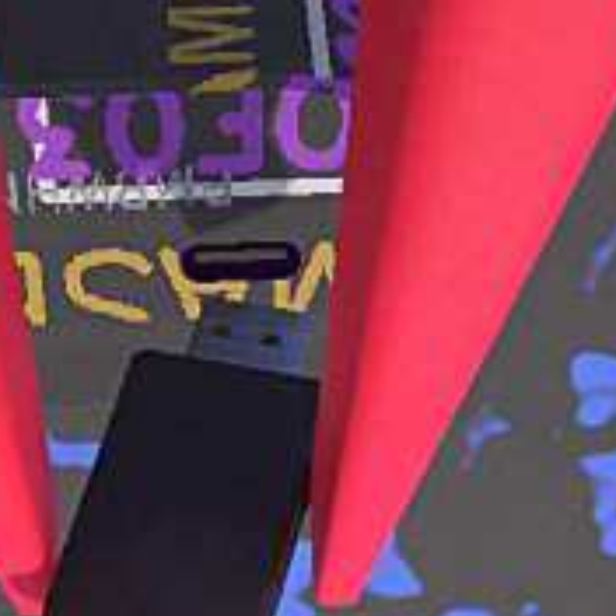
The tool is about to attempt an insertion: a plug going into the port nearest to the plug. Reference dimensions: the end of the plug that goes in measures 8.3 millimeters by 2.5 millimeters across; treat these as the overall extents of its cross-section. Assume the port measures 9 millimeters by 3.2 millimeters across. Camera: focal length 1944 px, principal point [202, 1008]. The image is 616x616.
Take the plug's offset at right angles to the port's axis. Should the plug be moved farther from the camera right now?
No
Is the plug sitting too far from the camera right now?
Yes
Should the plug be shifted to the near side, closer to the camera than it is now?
Yes
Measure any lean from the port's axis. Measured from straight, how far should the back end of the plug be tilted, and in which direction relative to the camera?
12°, toward the camera
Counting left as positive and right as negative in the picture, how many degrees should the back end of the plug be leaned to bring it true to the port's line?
-17°
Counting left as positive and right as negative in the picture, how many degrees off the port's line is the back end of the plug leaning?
17°
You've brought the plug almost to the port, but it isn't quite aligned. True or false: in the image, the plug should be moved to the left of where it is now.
True
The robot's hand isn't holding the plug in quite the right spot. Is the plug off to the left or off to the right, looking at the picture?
It's off to the right.
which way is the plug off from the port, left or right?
right
